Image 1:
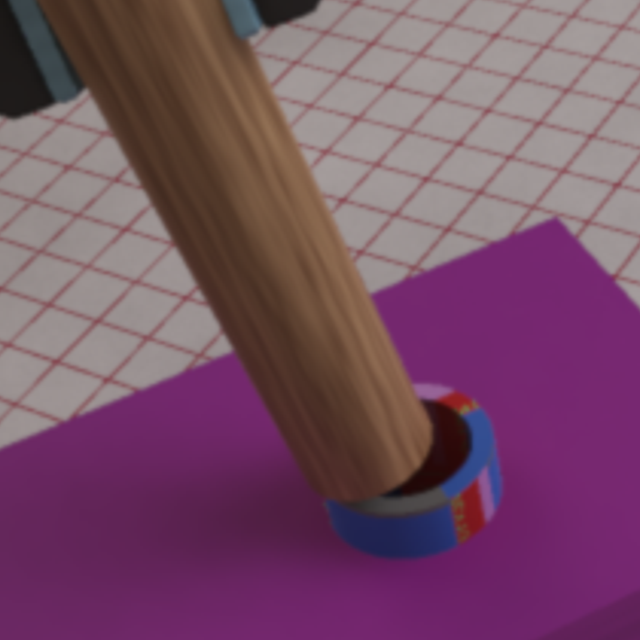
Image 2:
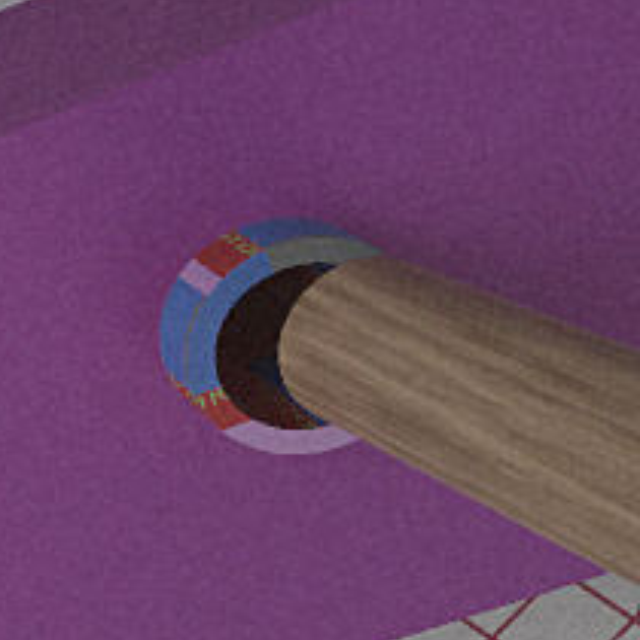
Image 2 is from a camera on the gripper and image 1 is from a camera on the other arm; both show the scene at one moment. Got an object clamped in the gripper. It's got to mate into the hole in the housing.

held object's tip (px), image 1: [367, 449]
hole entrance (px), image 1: [403, 446]
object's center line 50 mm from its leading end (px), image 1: [161, 50]
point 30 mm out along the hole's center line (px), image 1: [353, 216]
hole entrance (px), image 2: [307, 347]
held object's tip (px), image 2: [363, 340]
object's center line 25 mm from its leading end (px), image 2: [581, 439]
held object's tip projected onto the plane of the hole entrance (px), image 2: [356, 335]
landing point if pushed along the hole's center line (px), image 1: [369, 458]

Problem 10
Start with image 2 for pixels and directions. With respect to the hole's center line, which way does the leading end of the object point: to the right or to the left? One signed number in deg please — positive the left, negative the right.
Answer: 10

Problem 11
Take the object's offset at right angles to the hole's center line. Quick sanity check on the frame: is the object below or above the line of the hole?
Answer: Above

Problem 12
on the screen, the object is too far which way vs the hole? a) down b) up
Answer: b

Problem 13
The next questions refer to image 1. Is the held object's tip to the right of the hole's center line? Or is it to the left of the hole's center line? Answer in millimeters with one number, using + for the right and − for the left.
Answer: -3.7

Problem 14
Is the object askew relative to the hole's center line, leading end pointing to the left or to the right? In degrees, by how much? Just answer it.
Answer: right, 10°
